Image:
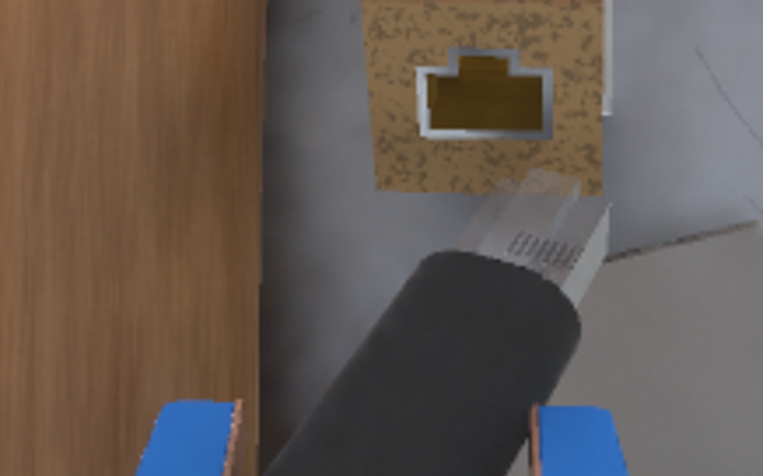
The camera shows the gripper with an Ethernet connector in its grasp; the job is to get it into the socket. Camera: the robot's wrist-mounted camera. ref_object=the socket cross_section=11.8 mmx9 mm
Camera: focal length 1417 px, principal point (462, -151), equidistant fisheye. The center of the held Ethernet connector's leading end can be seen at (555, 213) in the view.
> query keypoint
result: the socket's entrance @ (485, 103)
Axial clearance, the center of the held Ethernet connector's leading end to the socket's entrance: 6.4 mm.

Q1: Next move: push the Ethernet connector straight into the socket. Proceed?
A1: Not yet. Tilt the Ethernet connector's tail end 19° right and 2° closer to the camera, pivoting on its tip. Turn it 2° counterclockwise, as seen from its tail end. Shift the Ethernet connector 8.2 mm left and 8.5 mm closer to the camera. Then slide it straight in.
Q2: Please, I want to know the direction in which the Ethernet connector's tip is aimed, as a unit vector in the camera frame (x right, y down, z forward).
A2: [0.41, -0.38, 0.83]
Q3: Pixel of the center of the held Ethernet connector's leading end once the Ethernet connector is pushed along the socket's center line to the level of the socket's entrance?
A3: (557, 176)
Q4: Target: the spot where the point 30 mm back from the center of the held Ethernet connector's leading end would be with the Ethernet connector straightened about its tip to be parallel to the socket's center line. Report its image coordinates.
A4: (541, 426)
